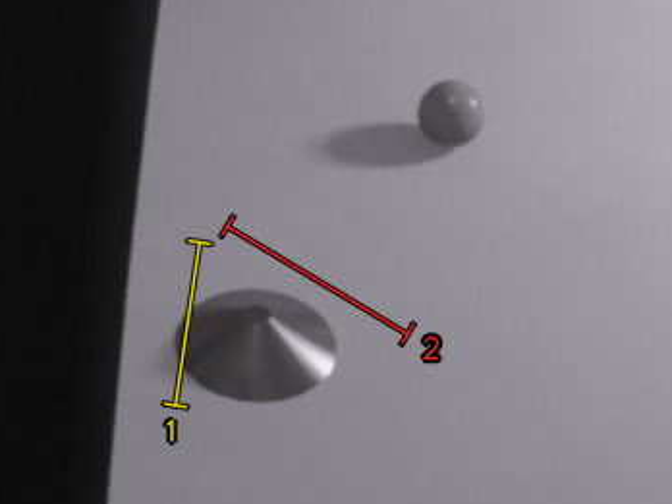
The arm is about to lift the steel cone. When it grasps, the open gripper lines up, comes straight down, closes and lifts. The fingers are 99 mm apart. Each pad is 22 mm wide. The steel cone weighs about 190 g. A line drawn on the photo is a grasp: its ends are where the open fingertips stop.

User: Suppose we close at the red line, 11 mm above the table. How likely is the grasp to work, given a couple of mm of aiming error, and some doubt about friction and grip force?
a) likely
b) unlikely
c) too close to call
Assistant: b
